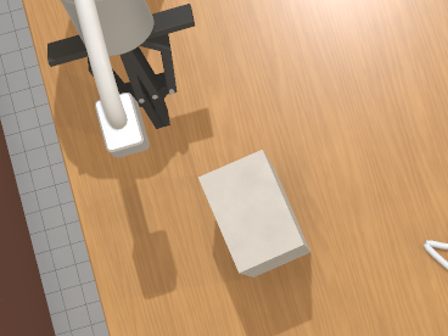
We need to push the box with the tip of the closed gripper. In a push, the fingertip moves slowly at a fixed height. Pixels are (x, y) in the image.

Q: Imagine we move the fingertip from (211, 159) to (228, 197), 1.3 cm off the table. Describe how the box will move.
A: It slides, and turns counterclockwise by about 10° (seen from above).

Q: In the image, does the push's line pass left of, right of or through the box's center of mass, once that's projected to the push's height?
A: Left of it

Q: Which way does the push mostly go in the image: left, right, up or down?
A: down
